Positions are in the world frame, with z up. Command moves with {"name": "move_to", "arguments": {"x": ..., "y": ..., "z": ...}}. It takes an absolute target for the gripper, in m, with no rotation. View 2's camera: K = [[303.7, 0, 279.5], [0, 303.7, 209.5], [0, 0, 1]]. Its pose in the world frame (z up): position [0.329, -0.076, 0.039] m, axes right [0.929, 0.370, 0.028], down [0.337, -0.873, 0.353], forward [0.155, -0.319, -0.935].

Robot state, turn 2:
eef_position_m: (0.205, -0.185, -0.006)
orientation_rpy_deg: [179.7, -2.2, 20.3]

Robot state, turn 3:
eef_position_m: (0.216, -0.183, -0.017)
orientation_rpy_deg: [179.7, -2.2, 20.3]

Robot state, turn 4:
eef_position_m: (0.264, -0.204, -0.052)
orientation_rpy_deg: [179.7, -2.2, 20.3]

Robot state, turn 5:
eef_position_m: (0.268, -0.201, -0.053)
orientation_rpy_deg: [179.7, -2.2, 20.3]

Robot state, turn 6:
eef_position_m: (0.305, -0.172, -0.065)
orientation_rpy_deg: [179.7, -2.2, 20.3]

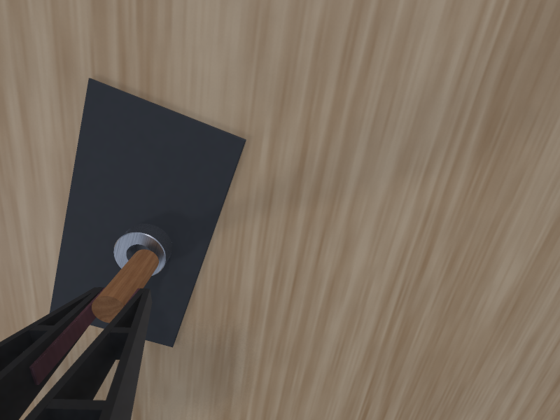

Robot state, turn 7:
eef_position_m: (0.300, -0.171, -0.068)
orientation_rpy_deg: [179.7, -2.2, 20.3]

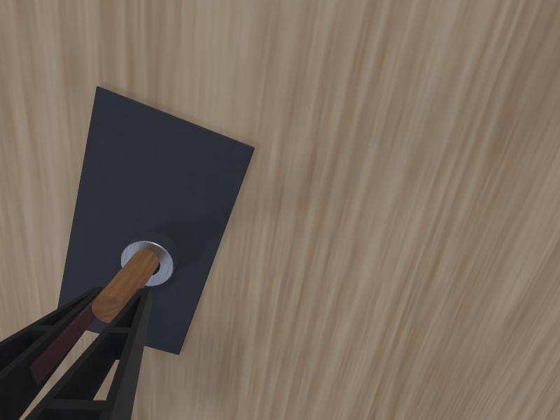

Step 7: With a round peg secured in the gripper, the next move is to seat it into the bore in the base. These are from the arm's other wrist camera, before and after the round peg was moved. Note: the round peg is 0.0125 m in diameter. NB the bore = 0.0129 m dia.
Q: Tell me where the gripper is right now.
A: (0.300, -0.171, -0.068)
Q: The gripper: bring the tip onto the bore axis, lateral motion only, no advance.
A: {"name": "move_to", "arguments": {"x": 0.301, "y": -0.173, "z": -0.068}}
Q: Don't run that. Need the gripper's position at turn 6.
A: (0.305, -0.172, -0.065)
